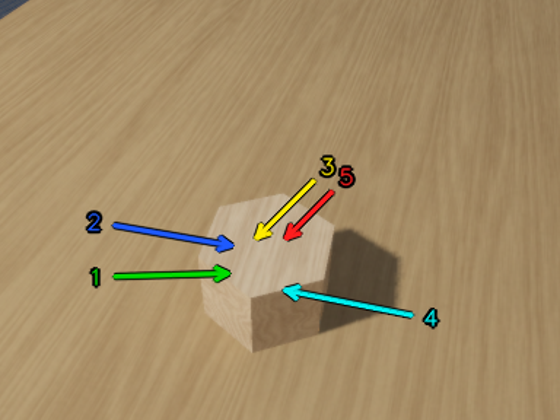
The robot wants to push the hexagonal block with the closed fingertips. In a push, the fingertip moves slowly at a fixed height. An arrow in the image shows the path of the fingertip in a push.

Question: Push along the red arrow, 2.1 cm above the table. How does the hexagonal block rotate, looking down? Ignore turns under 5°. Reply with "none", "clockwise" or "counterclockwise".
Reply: none
